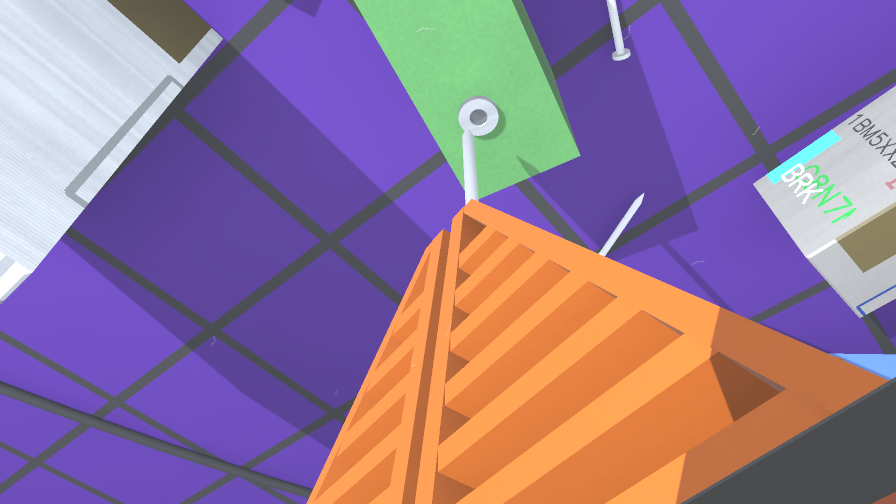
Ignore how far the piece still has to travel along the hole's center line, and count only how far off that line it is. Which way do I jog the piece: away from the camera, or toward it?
away
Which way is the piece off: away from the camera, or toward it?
toward
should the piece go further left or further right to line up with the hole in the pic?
further right
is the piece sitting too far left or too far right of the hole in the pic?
too far left
